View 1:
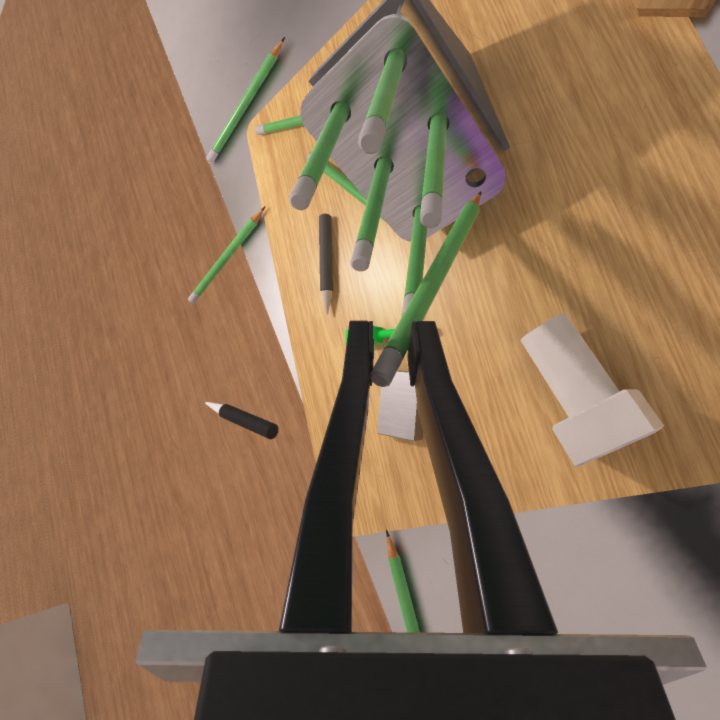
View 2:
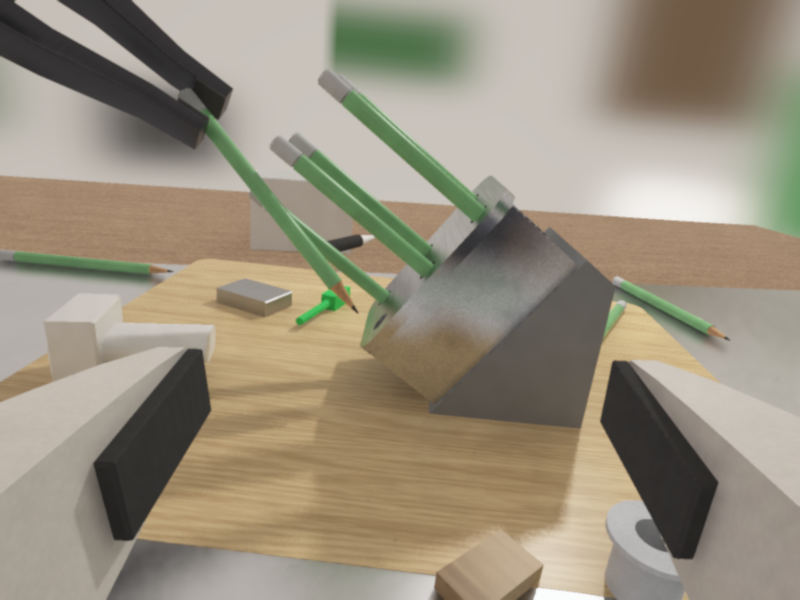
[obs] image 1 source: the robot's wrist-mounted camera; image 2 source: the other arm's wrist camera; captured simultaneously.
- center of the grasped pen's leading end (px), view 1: (480, 192)
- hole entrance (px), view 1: (475, 177)
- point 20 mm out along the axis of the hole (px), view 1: (476, 197)
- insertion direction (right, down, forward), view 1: [0.16, -0.73, 0.67]
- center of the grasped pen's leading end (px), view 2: (358, 313)
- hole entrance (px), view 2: (379, 321)
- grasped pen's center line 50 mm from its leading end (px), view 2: (292, 230)
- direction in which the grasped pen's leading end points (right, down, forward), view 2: [0.62, 0.79, 0.02]
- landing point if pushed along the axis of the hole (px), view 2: (375, 327)
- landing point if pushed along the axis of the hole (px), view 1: (480, 182)
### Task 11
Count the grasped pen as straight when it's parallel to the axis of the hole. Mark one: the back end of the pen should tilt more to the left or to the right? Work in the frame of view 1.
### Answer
right
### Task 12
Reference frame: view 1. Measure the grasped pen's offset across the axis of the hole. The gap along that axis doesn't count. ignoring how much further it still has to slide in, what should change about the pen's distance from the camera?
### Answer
make it closer
